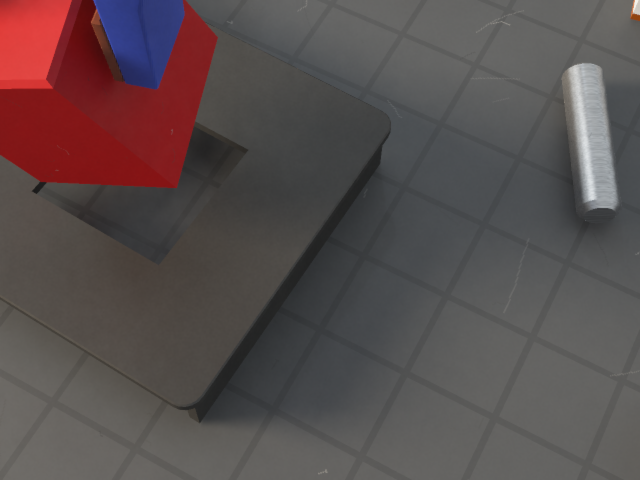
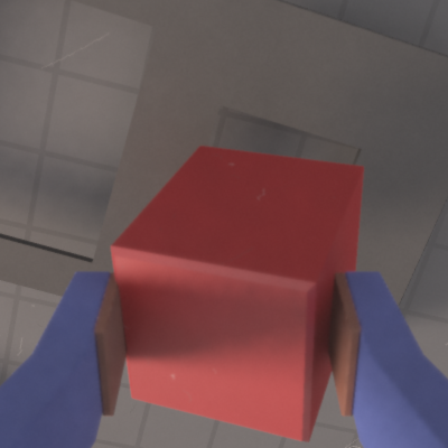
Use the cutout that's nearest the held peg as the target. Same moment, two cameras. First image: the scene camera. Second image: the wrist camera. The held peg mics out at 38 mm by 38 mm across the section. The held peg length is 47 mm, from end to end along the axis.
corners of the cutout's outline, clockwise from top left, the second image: (220, 105), (361, 149), (310, 276), (177, 239)
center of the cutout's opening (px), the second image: (267, 195)
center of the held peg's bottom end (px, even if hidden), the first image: (131, 112)
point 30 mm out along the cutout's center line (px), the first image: (122, 100)
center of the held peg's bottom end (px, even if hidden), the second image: (279, 224)
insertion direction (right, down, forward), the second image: [-0.03, -0.36, 0.93]
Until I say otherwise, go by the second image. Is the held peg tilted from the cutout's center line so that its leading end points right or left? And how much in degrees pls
23° right
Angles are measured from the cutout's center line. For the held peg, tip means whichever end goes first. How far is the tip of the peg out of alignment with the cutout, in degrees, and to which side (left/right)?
23 degrees, right
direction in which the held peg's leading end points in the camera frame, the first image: [0.38, 0.36, 0.85]
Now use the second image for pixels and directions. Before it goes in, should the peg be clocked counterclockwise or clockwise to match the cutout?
clockwise
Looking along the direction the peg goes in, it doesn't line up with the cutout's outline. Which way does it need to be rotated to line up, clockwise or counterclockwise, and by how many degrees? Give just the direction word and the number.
clockwise 18
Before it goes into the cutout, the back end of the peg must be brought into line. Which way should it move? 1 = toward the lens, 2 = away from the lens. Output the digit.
1
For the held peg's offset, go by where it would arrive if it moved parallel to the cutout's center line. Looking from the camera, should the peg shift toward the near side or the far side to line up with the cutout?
Far side
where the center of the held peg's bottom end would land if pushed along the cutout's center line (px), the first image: (146, 168)
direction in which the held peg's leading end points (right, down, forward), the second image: [0.34, -0.49, 0.80]
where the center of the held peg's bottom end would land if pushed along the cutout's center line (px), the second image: (271, 192)
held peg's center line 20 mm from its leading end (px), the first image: (81, 69)
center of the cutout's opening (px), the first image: (141, 170)
